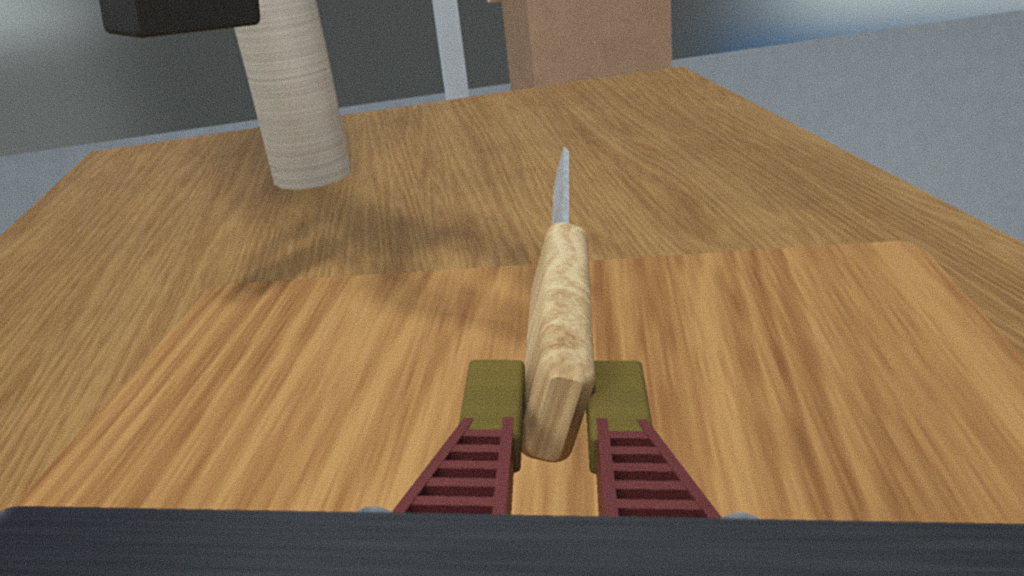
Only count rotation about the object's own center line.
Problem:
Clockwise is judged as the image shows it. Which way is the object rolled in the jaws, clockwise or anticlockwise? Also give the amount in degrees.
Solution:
clockwise, 14 degrees
